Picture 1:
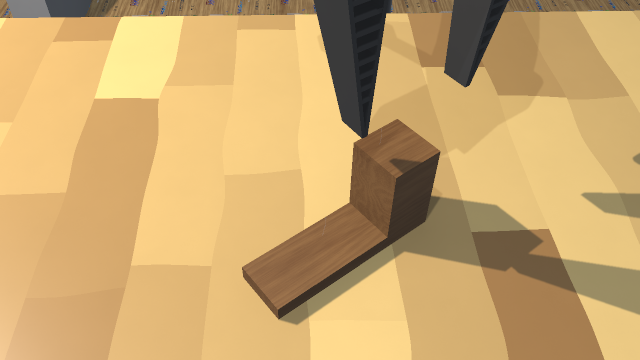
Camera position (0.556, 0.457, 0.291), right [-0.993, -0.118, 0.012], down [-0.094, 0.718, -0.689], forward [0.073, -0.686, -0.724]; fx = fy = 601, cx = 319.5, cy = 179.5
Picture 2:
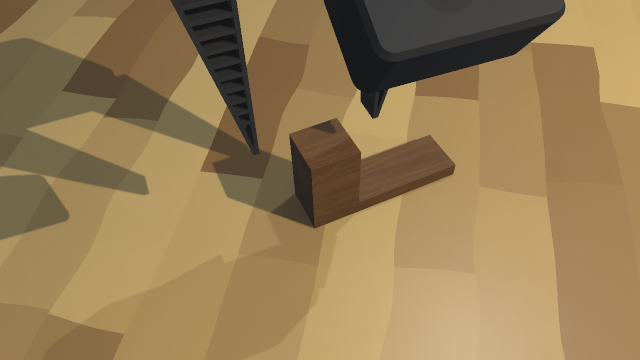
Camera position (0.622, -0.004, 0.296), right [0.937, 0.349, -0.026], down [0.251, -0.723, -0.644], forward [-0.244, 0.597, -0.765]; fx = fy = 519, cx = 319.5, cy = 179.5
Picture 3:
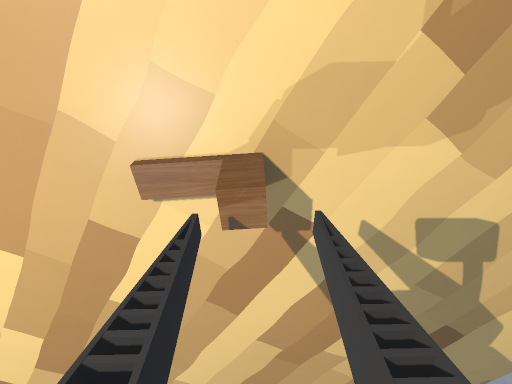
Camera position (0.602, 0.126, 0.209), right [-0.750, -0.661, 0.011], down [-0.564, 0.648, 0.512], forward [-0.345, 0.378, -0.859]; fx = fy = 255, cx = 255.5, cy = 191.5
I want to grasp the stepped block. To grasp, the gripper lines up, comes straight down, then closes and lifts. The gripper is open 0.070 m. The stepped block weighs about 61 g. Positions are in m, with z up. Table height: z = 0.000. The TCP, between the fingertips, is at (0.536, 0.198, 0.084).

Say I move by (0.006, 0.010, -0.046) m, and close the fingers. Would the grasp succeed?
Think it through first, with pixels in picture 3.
Open fingertips: (196, 191) and (286, 189)
Their height above the table: 0.038 m
Way in: clear.
The fingers overlap it by 0.023 m from their tips.
Width at the pads: 0.034 m
Once gripped, the pads press on it head-on.
Weight: about 61 g
Center of mass: (224, 185), 0.016 m horizontally from the middle of where it's gripped
The pads can hold that.
Answer: Yes

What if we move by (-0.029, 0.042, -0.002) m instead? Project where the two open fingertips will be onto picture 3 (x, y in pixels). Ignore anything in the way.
(199, 278) and (296, 276)

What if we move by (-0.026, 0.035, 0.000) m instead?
(201, 273) and (301, 271)

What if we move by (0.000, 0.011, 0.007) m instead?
(187, 242) and (302, 240)
